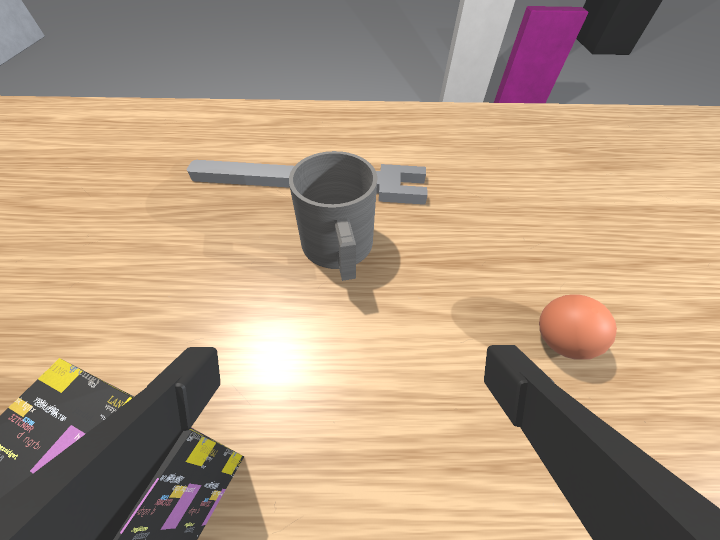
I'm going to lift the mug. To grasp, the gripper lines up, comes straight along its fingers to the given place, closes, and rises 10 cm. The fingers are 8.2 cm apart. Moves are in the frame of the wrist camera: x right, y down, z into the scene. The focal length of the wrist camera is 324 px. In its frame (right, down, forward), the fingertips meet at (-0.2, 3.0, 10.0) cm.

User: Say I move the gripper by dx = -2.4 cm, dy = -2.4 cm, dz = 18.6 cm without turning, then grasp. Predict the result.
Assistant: It's held firmly, and lifts cleanly.
